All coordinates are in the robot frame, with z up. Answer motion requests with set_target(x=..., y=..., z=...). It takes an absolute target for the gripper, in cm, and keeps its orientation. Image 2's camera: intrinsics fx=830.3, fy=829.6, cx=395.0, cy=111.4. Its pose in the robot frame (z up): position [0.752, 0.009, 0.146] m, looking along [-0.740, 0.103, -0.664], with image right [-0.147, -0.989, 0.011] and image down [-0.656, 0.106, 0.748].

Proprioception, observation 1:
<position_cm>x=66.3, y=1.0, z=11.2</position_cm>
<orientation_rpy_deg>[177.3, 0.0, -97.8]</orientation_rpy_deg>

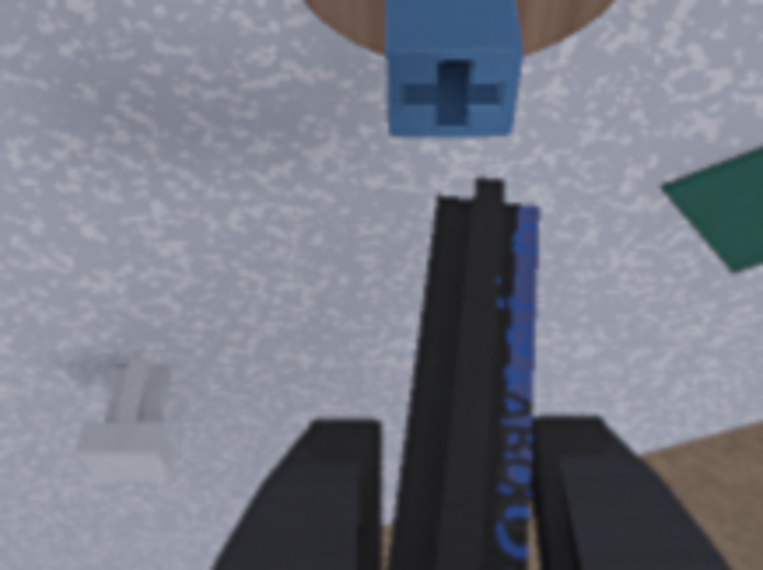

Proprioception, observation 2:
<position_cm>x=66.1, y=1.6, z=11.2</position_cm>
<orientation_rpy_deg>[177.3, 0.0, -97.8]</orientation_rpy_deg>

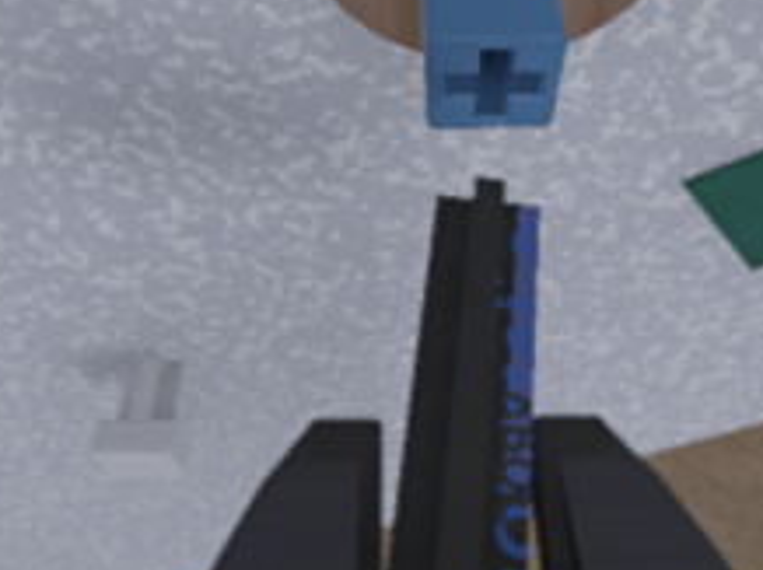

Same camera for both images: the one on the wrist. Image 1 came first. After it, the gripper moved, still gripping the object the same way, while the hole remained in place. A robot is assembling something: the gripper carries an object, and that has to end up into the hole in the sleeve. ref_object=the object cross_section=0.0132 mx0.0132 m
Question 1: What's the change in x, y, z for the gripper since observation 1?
x=-0.2, y=0.6, z=0.0

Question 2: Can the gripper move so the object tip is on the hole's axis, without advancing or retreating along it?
set_target(x=66.4, y=1.3, z=11.2)
